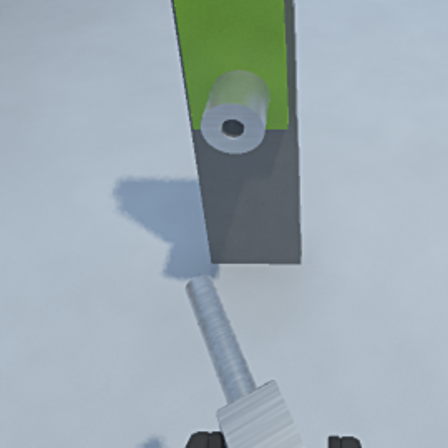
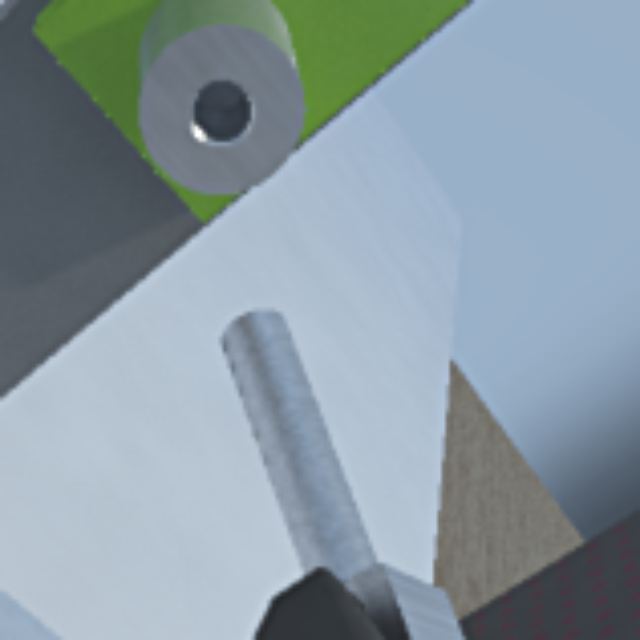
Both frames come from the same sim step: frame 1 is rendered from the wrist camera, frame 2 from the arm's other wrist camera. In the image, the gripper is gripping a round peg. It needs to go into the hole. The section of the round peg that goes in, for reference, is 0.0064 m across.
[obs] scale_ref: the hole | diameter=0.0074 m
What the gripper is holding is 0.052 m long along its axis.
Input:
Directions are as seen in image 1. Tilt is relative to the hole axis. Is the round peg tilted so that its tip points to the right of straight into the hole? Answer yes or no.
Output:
no
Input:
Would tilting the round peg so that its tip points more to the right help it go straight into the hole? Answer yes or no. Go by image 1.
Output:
yes
